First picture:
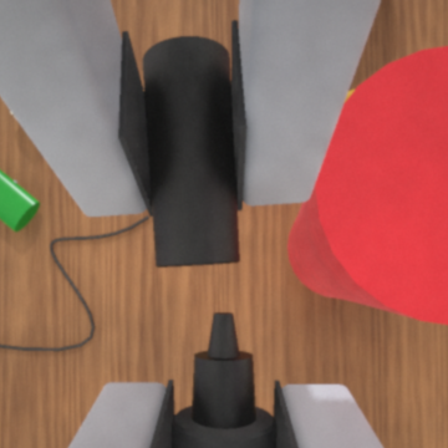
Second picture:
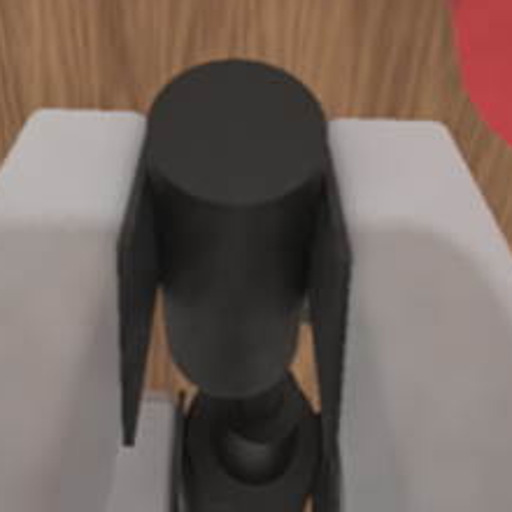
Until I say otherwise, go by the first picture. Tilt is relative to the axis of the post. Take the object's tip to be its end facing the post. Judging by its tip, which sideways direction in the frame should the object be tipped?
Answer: Left

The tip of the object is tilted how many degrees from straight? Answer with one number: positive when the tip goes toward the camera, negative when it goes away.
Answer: -1.6°

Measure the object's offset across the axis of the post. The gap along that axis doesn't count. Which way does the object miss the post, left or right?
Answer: left

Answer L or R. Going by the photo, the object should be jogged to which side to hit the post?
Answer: R

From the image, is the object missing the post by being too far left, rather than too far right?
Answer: Yes
